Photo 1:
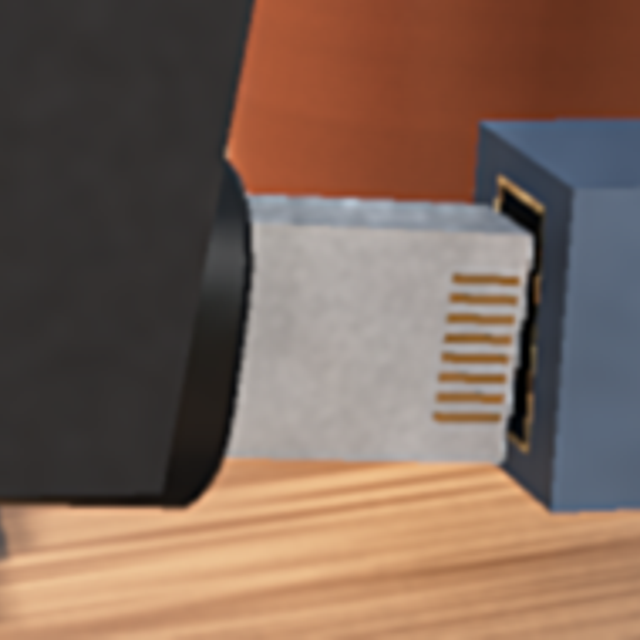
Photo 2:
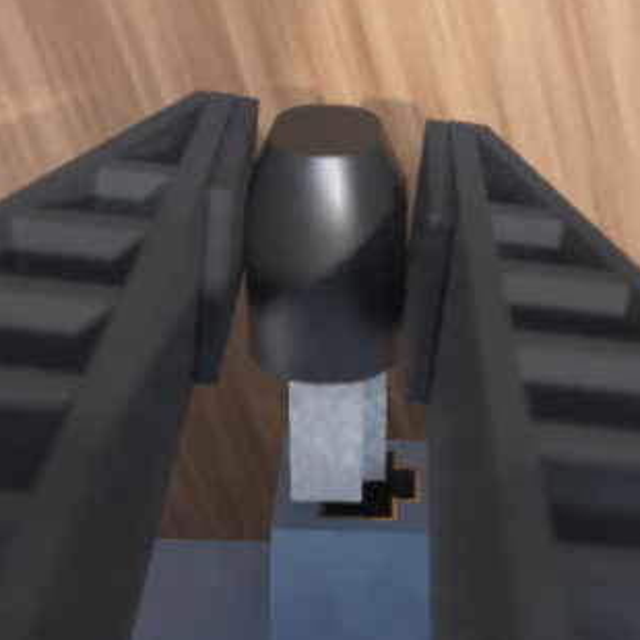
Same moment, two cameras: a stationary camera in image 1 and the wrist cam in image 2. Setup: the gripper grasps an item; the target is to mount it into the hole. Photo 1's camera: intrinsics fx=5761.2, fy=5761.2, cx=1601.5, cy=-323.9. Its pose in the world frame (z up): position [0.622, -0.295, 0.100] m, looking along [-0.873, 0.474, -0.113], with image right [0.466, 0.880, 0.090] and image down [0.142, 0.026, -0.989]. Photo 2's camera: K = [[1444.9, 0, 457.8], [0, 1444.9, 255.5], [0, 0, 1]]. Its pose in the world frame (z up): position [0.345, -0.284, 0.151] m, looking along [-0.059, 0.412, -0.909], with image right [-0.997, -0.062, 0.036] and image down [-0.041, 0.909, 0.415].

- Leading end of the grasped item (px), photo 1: (498, 333)
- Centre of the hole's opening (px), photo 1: (514, 313)
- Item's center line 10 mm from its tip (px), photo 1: (304, 327)
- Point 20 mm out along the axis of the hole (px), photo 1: (117, 324)
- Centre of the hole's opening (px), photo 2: (358, 482)
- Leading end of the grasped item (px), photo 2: (329, 465)
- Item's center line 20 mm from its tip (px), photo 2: (327, 289)
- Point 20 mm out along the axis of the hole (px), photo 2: (365, 301)
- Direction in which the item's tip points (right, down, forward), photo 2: [-0.04, 0.88, 0.48]
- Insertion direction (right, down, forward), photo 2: [-0.06, 0.91, 0.41]
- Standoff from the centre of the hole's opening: 2 mm
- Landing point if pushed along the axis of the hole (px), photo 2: (328, 480)
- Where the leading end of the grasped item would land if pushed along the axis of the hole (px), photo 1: (531, 333)
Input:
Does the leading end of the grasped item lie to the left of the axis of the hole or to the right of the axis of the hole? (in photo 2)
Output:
Left
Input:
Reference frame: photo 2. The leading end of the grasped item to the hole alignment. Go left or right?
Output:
Right
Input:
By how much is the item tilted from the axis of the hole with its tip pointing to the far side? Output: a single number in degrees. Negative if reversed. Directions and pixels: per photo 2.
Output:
4
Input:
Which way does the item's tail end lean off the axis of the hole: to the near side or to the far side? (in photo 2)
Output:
Near side
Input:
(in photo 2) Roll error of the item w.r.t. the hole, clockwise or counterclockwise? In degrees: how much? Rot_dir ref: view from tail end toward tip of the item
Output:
0°
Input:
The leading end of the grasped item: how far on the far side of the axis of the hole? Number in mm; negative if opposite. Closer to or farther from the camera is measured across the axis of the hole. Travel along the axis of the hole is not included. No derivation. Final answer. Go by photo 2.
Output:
0
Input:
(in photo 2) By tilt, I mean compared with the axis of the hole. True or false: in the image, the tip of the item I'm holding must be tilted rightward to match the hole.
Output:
False
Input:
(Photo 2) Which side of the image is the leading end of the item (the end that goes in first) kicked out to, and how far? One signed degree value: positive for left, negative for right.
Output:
-2°
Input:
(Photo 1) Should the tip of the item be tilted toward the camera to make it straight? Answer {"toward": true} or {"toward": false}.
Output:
{"toward": true}
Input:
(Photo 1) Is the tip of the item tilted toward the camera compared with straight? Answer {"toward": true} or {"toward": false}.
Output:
{"toward": false}
